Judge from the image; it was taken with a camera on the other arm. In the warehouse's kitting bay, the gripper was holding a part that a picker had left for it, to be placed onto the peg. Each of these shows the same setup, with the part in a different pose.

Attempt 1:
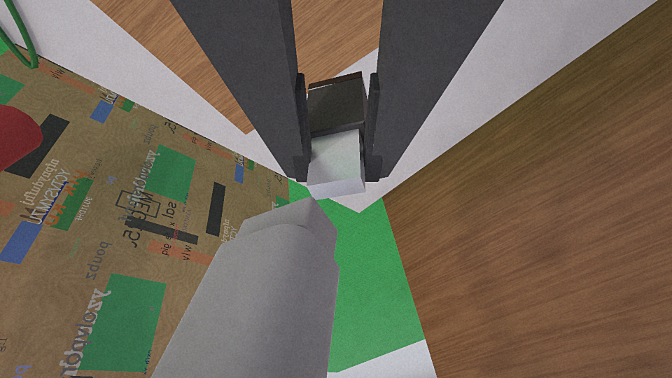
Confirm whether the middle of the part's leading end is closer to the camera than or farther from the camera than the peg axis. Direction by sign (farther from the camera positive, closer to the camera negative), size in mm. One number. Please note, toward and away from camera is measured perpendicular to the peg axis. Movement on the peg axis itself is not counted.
5

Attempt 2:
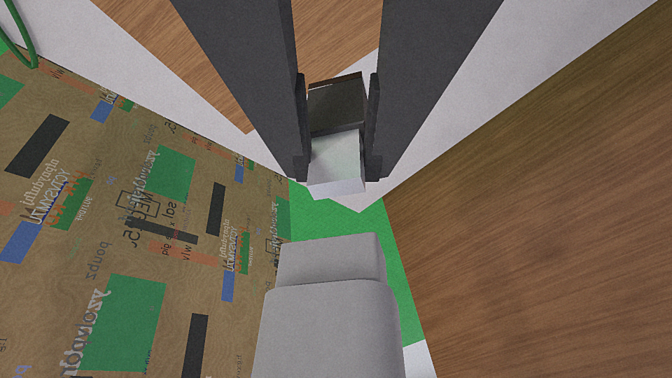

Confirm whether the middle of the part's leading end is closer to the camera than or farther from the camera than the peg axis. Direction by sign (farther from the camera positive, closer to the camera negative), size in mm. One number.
0

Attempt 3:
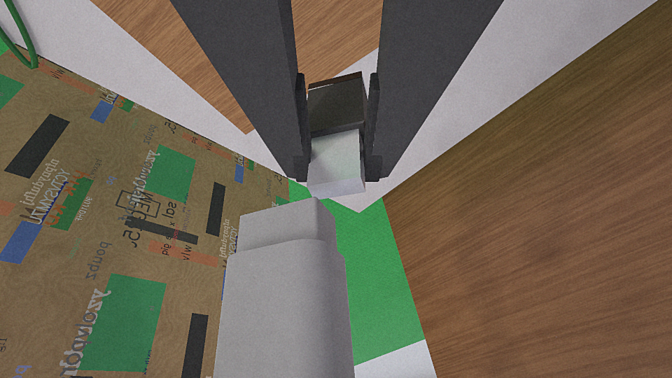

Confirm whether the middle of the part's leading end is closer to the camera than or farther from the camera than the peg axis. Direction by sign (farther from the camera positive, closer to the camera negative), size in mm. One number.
6

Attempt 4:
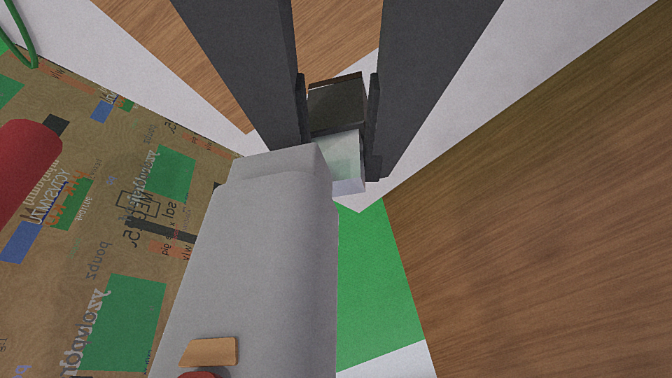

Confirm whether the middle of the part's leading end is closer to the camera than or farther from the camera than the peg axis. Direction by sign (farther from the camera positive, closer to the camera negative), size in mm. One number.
-8

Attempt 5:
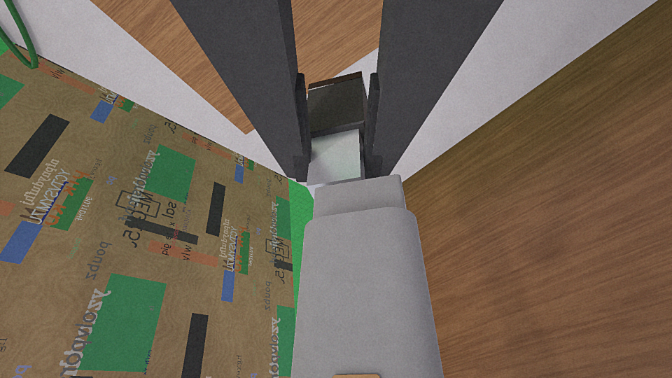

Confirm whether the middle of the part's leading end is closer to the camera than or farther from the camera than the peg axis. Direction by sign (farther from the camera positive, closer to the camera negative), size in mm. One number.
-1

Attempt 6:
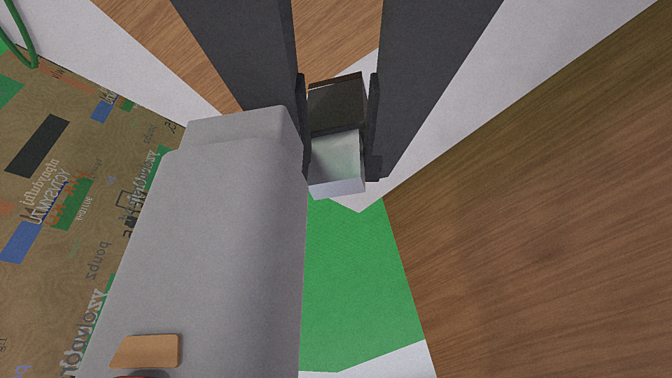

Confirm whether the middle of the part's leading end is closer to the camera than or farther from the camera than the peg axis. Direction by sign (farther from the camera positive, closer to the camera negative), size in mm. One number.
-20
